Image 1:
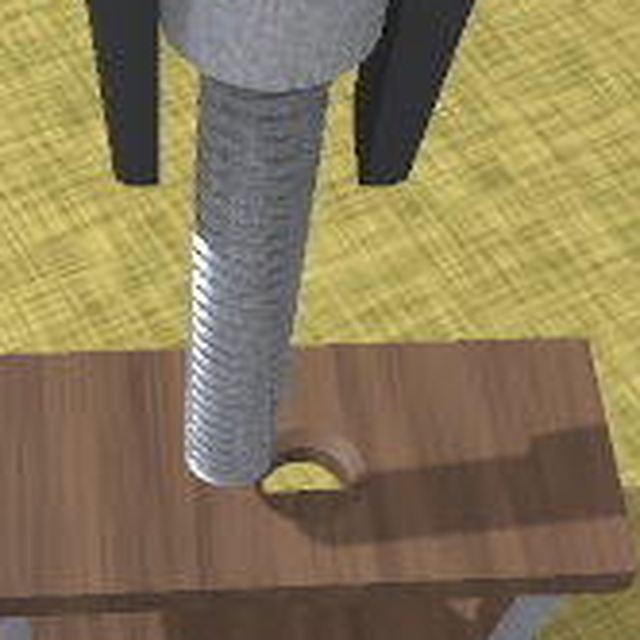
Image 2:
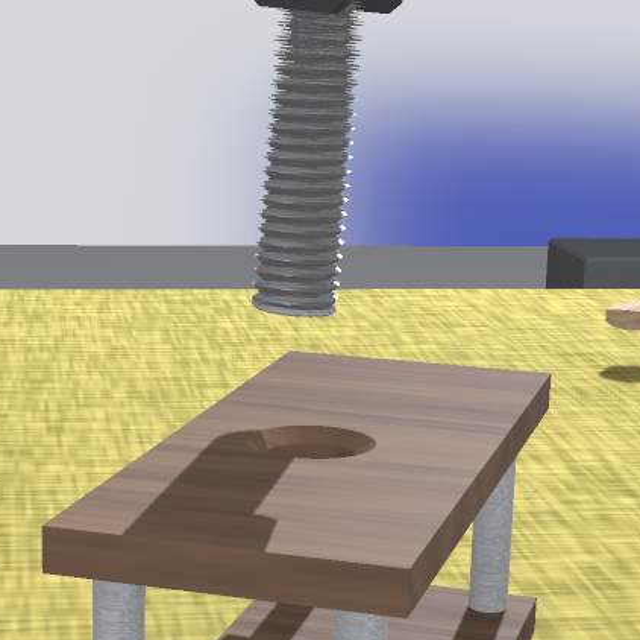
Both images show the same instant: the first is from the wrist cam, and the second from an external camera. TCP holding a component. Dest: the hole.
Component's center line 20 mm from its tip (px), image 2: (310, 131)

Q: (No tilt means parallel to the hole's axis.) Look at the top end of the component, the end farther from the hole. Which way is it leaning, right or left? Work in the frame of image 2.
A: Right

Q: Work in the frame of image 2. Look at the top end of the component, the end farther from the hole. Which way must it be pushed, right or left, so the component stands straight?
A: Left
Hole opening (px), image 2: (311, 441)

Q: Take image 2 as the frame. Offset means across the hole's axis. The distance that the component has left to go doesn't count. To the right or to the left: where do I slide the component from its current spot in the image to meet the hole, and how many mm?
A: To the right, 2.4 mm

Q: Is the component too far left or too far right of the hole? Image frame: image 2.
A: left
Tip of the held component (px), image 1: (228, 452)

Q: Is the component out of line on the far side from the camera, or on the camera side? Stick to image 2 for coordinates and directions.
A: On the far side from the camera, 12.7 mm.
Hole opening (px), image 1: (309, 475)
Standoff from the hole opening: 12.1 mm
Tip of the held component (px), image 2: (293, 309)
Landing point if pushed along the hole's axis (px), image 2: (290, 412)
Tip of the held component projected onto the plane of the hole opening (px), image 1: (218, 518)
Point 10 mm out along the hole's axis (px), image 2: (314, 351)
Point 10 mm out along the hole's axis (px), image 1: (324, 418)

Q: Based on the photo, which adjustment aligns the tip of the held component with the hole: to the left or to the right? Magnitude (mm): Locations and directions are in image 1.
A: 9.6 mm right

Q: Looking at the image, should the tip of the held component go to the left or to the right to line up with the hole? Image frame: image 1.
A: Right

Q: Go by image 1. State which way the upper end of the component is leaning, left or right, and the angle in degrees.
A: Left, 2 degrees

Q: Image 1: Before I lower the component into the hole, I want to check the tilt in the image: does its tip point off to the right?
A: Yes
